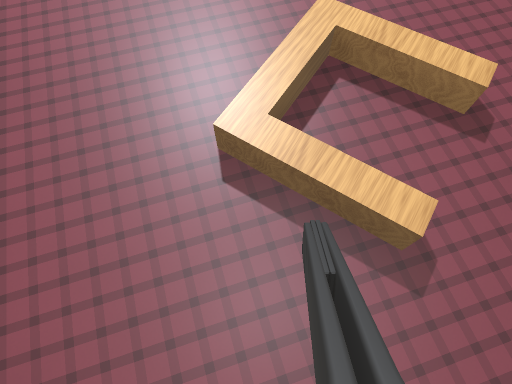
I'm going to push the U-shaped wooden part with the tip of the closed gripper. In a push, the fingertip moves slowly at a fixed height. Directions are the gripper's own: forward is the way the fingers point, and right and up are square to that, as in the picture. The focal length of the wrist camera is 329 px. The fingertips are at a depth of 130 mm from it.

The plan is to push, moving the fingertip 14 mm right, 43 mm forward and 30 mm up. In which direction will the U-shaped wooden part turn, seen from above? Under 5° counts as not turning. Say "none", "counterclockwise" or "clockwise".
none
